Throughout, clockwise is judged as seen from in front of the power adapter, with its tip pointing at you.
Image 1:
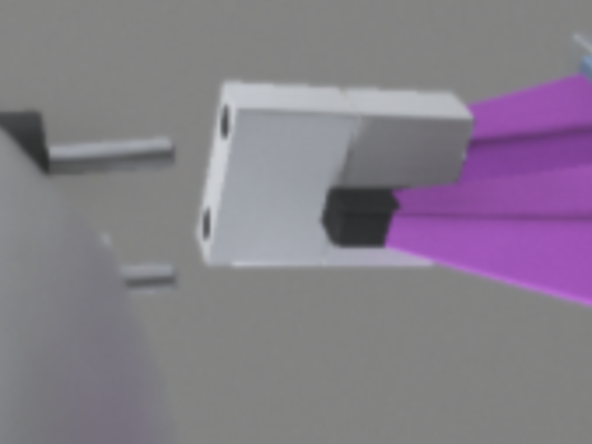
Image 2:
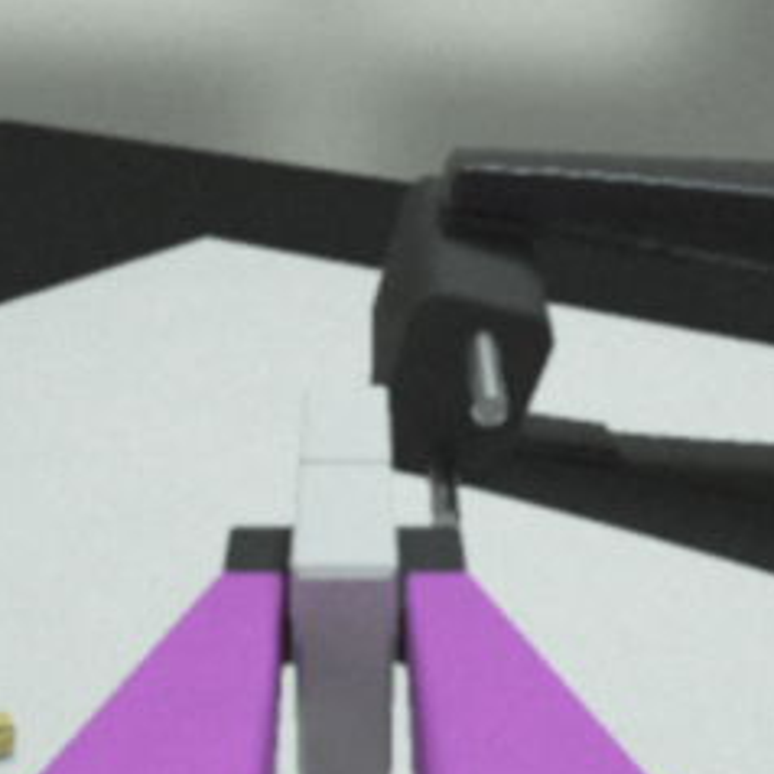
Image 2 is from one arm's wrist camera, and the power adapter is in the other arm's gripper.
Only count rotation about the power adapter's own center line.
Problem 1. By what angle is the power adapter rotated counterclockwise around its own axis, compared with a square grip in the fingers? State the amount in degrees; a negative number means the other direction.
-5

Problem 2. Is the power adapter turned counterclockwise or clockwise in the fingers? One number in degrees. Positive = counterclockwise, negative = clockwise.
-5
